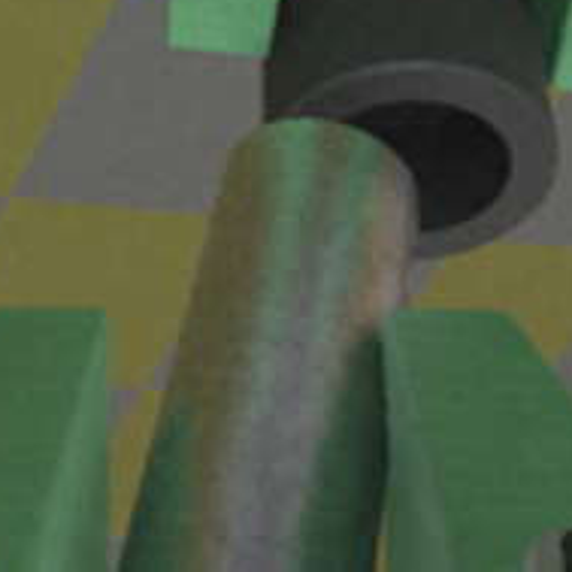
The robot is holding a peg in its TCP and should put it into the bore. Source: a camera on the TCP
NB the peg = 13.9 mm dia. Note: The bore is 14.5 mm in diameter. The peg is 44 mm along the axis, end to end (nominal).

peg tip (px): (319, 195)
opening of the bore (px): (410, 169)
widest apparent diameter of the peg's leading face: 201 px
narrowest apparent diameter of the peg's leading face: 144 px
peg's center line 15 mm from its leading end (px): (285, 369)
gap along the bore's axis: 4.2 mm
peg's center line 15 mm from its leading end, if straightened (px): (327, 387)
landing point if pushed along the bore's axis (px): (317, 147)
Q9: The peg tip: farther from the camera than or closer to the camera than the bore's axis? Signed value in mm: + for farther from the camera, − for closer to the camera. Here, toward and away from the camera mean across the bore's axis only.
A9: -2.8
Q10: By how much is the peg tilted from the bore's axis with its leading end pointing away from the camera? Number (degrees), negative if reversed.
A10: +6
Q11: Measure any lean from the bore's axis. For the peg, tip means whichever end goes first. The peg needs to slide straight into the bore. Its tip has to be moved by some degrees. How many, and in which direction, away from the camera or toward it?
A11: 6 degrees, toward the camera.
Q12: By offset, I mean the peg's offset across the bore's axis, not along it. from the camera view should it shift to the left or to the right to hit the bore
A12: to the right
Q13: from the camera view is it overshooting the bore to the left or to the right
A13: to the left
